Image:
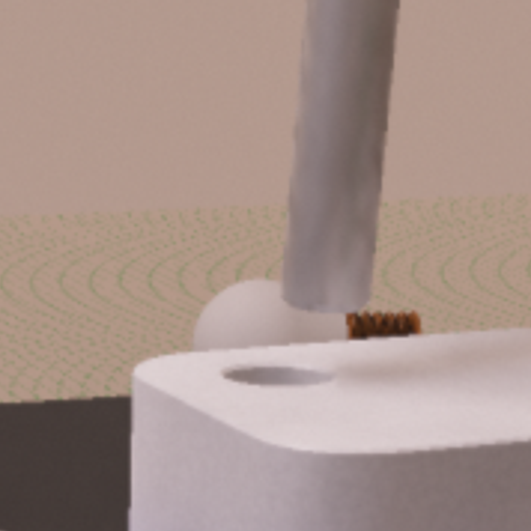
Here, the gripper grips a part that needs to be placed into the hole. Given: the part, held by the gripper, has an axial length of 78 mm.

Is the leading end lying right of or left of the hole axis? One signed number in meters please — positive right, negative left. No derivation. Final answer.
+0.0043

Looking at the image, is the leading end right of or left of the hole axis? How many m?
right, 0.0043 m

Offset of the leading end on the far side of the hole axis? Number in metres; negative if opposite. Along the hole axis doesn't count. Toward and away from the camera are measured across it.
-0.0006
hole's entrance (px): x=278, y=374
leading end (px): x=324, y=306
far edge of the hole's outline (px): x=279, y=362
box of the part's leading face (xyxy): [288, 300, 360, 313]
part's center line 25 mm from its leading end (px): x=347, y=48
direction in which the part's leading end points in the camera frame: [-0.05, 0.95, 0.32]
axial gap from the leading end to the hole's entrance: 0.0070 m
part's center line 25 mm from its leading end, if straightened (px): x=335, y=48
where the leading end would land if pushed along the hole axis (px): x=321, y=376
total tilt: 2.9°
